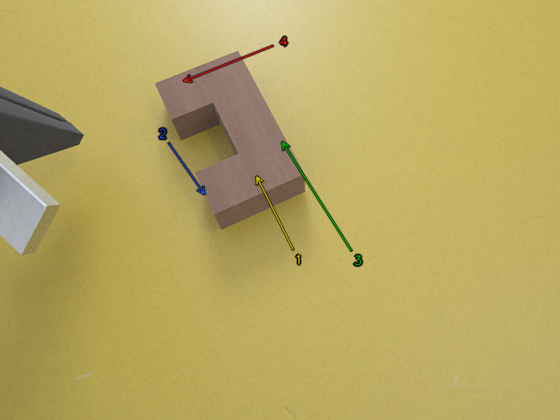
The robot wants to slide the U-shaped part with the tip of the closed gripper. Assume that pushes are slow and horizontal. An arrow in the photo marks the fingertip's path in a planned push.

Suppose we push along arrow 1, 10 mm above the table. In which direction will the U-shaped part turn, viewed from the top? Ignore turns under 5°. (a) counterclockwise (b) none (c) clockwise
b
